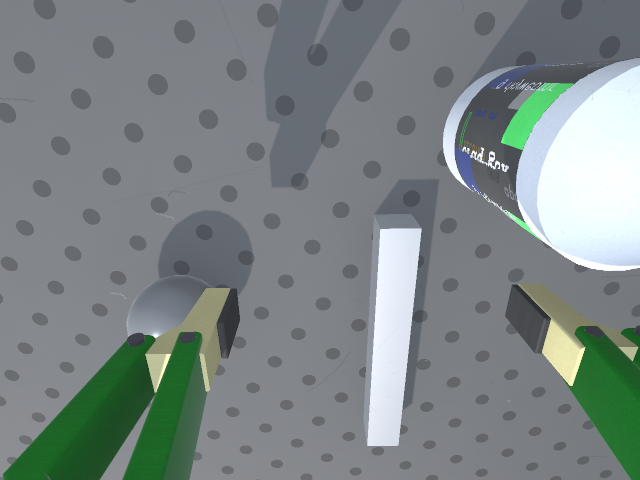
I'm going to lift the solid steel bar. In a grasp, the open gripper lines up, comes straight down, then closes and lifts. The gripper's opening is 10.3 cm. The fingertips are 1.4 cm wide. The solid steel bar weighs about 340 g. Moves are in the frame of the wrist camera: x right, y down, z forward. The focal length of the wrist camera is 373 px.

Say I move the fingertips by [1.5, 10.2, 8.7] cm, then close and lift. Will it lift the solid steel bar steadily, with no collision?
No

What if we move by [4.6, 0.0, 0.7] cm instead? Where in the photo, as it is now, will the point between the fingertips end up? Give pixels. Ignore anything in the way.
[485, 299]

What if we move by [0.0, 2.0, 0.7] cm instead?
[371, 348]

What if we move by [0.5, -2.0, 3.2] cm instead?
[375, 247]
